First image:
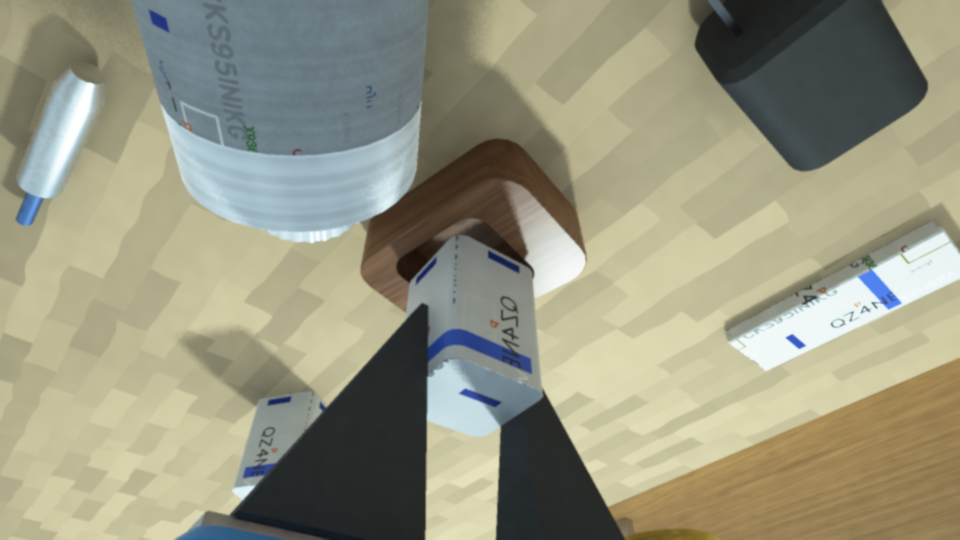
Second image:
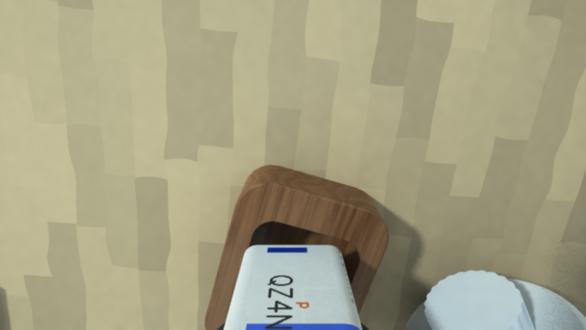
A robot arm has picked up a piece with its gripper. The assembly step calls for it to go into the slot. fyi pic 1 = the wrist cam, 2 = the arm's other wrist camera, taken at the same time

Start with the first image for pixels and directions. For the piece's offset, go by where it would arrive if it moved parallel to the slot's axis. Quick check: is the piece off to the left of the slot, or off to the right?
It's off to the right.
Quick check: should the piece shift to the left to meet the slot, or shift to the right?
It should shift to the left.
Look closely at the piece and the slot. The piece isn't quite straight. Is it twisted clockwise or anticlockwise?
anticlockwise
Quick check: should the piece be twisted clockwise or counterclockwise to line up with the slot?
clockwise
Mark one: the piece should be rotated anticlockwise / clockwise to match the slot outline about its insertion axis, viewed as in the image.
clockwise
